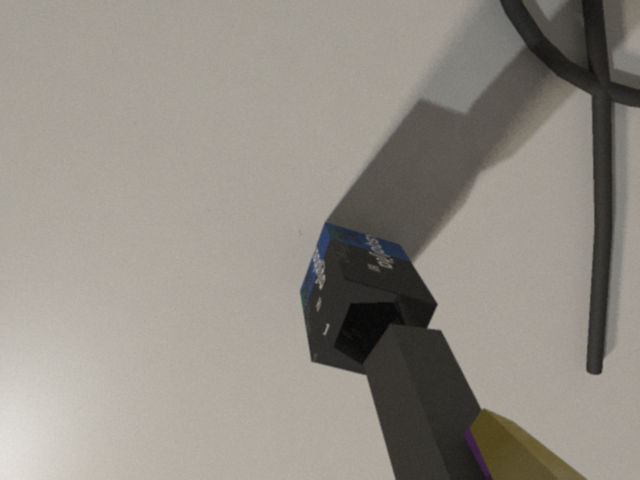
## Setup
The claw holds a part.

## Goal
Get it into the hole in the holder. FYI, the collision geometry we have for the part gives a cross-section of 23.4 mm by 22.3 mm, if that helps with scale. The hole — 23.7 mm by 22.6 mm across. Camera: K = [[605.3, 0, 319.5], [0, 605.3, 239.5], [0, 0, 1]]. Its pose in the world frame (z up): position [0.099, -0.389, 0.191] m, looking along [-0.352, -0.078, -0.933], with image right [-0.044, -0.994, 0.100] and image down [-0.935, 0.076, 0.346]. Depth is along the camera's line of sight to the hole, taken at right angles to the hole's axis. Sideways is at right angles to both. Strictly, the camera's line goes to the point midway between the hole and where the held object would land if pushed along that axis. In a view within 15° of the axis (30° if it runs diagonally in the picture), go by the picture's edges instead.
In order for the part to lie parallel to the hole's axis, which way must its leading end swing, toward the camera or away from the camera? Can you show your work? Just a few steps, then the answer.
Leading end at (406, 356)
30 mm back along its center line: (437, 434)
If it were straight, that would be at (437, 425)
The difference has a component of 9.3 px away from the camera
At about 3.47 px/mm, that's 9.3 / 3.47 = 2.7 mm
Its back end leans asin(2.7 / 30) = 5° that way, so its leading end points toward the camera
=> away
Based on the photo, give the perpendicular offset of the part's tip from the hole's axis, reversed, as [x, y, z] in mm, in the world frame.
[3.4, 7.5, 0.0]
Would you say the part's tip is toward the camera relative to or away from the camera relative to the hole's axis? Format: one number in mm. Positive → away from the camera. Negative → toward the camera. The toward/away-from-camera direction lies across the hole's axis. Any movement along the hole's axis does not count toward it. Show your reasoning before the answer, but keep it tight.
Leading end at (406, 356), hole at (374, 334)
Gap along the axis ≈ 8.2 mm
Pushed straight in, it lands at (400, 342)
Its miss has a component of 16.9 px away from the camera
Scale that way ≈ 3.0 px/mm
Offset = 16.9 / 3.0 = 5.6 mm
=> 5.6
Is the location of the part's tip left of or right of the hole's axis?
right
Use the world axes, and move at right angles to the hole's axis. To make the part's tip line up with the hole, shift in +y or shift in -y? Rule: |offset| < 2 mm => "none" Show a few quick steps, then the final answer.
Move right ≈ -5.9 mm, along [0.33, -0.94, 0.00]
Move away from the camera ≈ -5.6 mm, along [-0.94, -0.33, 0.00]
y: -5.9 × -0.94 + -5.6 × -0.33 = 7.4 mm
=> +y
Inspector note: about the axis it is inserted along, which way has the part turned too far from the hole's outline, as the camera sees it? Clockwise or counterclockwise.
clockwise
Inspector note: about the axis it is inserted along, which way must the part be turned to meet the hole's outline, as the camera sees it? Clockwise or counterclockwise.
counterclockwise
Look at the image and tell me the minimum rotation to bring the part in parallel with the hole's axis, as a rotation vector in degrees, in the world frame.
[0, 5, 0]
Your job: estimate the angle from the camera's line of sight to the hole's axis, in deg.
31
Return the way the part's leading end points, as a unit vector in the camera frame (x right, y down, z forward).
[-0.11, -0.43, 0.90]
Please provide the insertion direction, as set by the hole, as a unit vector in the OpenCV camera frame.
[-0.10, -0.35, 0.93]
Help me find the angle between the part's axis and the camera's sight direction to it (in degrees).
39
